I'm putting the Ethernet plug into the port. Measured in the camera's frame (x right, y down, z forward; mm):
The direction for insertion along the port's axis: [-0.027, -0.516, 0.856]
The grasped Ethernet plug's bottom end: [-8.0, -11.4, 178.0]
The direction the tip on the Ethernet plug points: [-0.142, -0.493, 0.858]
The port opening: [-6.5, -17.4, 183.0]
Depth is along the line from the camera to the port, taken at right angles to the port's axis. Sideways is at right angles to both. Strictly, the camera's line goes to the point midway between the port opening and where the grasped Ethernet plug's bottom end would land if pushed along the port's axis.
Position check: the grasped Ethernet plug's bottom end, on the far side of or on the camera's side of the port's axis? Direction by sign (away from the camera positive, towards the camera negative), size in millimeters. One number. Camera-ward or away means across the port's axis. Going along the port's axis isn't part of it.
2.6
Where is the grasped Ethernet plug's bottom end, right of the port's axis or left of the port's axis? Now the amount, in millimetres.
Left, 1.6 mm
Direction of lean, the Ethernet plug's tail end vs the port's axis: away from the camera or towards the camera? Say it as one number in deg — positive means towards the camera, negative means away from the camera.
1
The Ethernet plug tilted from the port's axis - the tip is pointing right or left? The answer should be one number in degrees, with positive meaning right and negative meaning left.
-7
